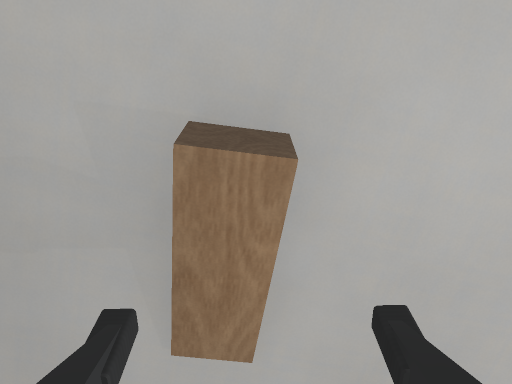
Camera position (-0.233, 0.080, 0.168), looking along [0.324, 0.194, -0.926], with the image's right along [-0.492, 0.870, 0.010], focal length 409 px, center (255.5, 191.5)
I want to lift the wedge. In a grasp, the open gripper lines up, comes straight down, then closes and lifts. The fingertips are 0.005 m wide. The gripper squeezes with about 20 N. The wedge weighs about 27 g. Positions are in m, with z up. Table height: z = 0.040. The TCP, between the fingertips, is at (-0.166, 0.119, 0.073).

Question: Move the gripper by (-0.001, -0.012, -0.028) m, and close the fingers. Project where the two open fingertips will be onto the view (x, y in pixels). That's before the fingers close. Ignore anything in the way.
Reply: (127, 248) and (322, 246)

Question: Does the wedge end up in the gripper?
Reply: Yes

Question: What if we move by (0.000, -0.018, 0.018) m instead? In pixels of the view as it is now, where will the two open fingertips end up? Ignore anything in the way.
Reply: (48, 339) and (330, 335)

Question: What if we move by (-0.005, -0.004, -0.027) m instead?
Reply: (155, 251) and (351, 248)

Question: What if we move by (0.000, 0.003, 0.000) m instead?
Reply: (147, 323) and (380, 320)

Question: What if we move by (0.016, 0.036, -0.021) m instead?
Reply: (226, 349) and (410, 347)

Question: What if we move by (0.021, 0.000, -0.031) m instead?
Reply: (136, 304) and (317, 301)

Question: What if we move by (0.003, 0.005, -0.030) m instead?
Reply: (168, 275) and (355, 273)
